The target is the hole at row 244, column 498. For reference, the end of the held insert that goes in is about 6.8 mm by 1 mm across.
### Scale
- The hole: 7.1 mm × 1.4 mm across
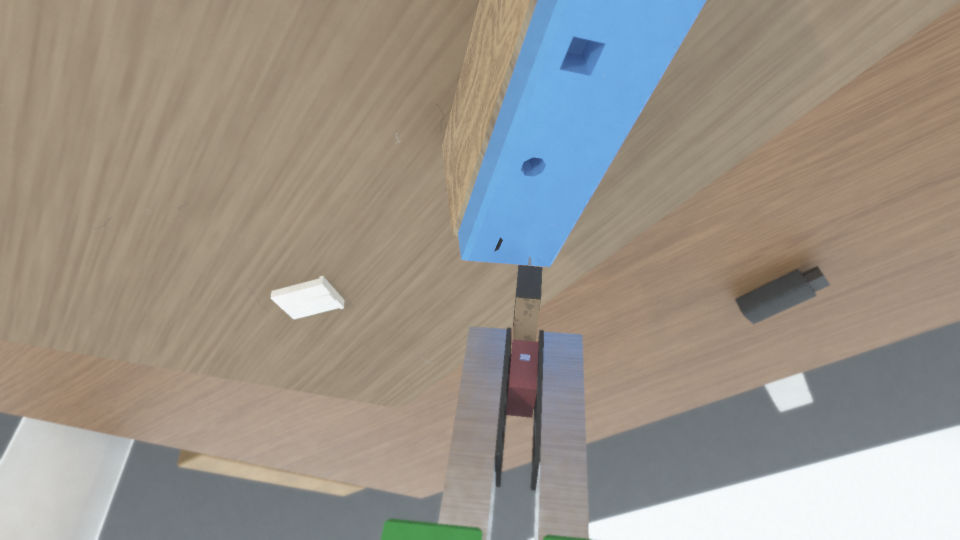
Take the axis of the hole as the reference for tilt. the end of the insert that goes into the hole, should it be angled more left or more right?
left
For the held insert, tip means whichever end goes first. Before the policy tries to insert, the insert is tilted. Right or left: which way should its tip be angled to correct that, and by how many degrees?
Left, 12 degrees
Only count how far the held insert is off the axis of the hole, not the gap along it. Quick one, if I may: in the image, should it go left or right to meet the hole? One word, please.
left
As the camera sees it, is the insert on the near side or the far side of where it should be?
the far side
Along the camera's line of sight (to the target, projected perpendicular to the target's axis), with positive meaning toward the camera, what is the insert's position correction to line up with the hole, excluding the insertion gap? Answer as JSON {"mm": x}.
{"mm": 8.8}
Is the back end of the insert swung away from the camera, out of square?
No
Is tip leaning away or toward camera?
away
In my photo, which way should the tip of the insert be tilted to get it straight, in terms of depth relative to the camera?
Toward the camera
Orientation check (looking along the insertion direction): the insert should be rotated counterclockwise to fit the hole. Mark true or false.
False
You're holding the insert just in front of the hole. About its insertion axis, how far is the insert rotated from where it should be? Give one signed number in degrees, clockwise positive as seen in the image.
-15°
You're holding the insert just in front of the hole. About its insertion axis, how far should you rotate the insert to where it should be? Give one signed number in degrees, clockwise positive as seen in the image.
+15°
